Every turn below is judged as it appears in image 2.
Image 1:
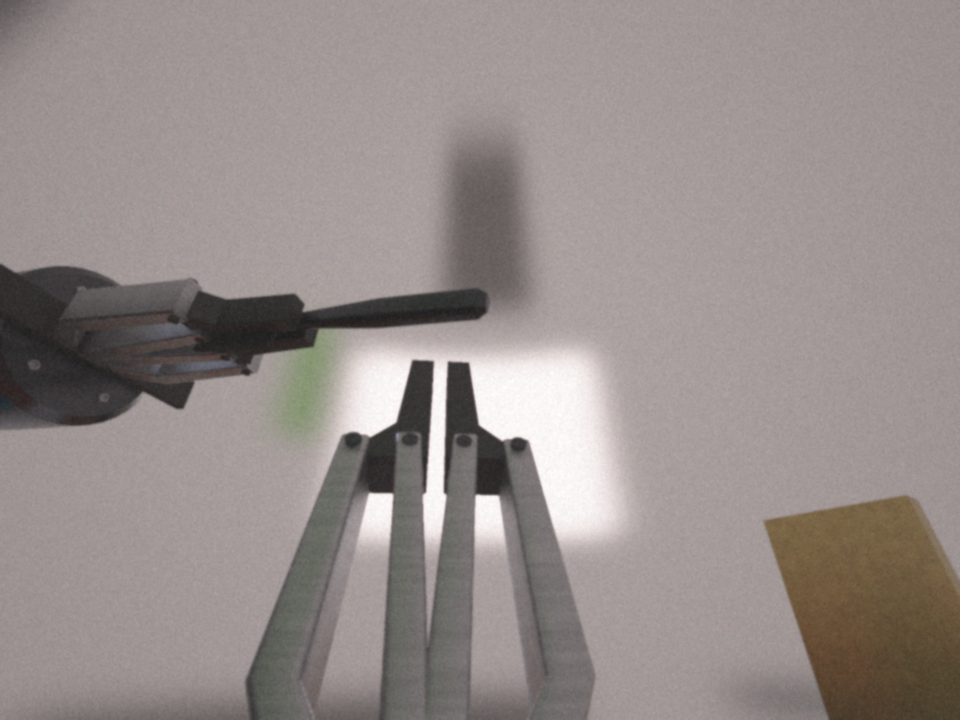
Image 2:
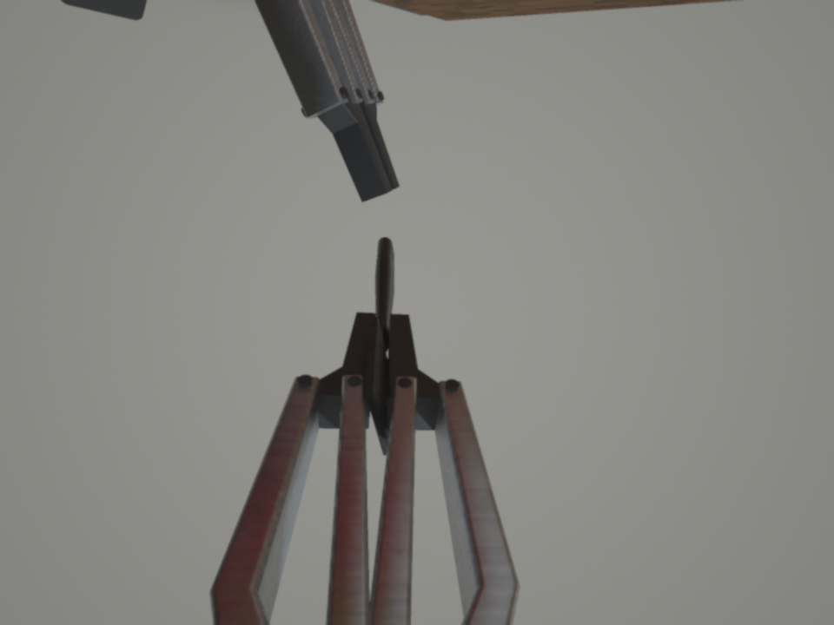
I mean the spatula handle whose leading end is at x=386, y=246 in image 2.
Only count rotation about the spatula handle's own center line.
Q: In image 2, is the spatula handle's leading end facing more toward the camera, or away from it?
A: away

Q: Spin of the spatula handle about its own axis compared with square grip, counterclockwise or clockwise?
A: counterclockwise

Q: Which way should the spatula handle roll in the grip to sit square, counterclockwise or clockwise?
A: clockwise
